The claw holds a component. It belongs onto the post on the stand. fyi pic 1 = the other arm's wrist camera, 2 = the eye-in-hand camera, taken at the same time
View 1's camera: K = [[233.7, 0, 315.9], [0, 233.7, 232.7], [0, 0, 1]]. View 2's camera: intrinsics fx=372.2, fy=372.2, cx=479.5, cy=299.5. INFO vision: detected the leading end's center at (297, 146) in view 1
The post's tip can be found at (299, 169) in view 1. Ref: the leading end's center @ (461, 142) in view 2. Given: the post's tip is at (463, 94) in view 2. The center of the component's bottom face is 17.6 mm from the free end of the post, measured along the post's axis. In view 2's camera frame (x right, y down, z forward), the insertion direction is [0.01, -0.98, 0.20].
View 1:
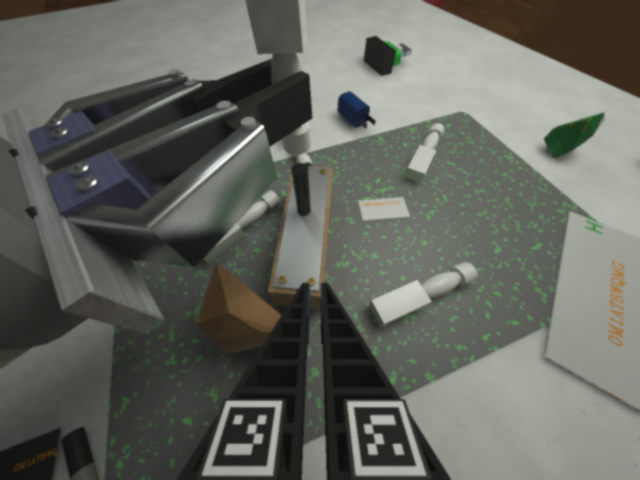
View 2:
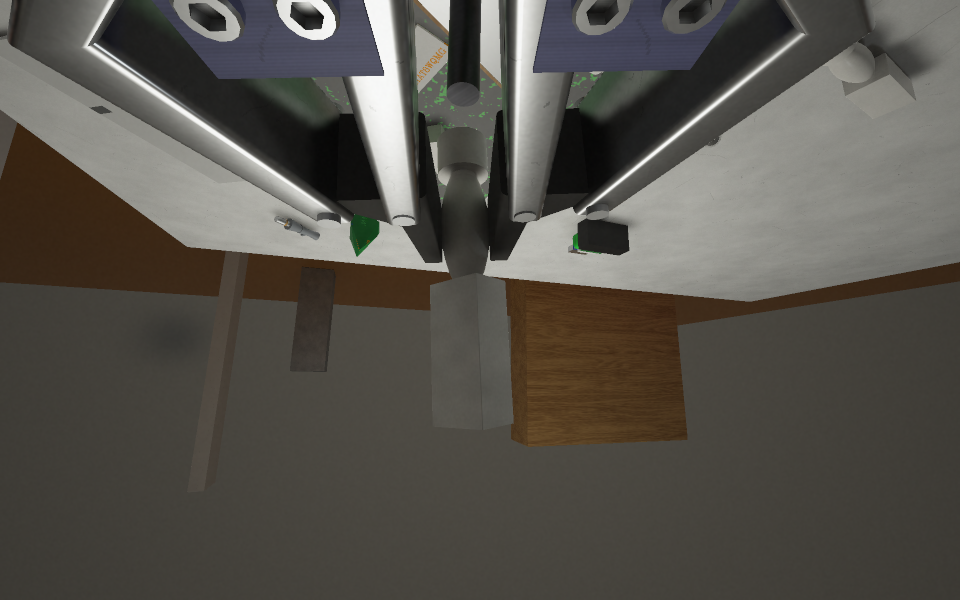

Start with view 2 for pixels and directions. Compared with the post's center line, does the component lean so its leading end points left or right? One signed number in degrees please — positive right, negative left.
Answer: -3.4
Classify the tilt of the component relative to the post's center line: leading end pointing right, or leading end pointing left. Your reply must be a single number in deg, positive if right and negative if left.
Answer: -3.4
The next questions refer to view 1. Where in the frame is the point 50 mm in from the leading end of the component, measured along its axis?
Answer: (281, 38)
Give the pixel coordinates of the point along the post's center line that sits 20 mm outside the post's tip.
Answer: (297, 142)
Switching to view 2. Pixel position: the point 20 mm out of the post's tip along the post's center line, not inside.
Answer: (461, 148)
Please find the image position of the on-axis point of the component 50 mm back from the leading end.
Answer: (467, 291)
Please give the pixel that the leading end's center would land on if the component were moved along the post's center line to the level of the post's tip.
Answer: (463, 95)
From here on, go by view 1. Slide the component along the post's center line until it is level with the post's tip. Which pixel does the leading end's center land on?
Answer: (299, 169)
